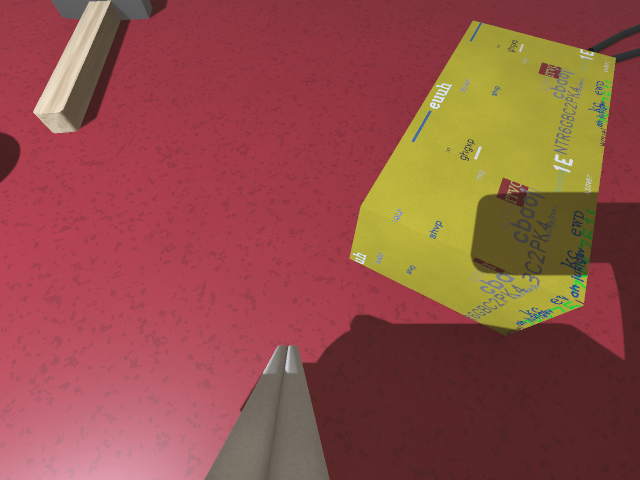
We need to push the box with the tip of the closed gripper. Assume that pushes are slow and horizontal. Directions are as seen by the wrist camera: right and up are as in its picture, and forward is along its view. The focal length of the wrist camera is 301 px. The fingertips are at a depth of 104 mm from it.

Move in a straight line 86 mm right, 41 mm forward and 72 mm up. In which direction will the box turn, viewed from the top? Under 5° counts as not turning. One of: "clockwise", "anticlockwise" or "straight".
straight

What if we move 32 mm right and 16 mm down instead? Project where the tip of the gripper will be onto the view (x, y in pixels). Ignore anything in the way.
[381, 395]

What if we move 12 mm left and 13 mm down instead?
[253, 388]

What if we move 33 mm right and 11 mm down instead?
[382, 381]

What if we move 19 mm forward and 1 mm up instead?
[293, 330]

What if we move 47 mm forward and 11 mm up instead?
[298, 293]

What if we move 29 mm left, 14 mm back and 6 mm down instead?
[186, 385]
